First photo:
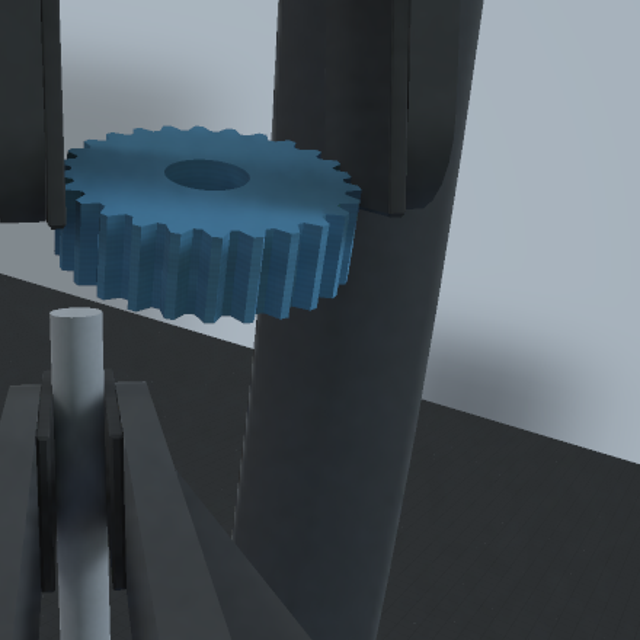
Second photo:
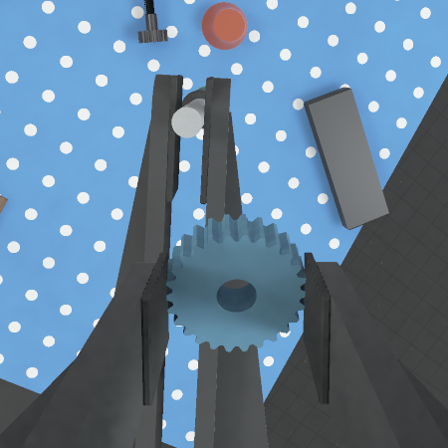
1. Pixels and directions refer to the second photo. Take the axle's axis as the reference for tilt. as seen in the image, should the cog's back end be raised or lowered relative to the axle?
it should be raised.

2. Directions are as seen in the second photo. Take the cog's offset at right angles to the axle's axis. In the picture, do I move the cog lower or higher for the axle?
Move it higher in the picture.

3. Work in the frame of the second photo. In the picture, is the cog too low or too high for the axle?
It's too low in the picture.

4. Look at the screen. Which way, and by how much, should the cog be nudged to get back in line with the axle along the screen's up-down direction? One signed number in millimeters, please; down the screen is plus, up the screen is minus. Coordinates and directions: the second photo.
-30.0 mm

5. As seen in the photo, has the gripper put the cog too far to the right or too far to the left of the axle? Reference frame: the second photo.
It has put it too far to the right.

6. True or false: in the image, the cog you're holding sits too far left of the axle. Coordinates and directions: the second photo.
False

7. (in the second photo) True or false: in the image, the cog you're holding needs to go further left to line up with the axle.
True

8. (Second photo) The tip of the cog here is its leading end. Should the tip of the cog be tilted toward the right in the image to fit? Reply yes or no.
yes
